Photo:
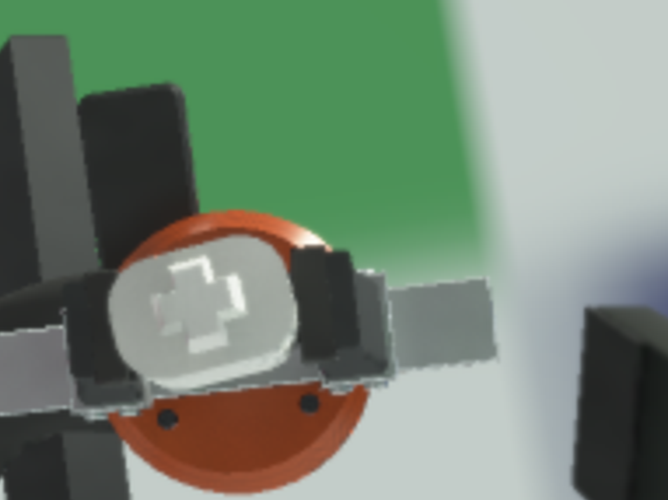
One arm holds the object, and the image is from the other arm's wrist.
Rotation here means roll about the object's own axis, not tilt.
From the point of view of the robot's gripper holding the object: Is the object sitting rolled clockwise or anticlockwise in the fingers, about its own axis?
Clockwise
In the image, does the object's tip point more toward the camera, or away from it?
Toward
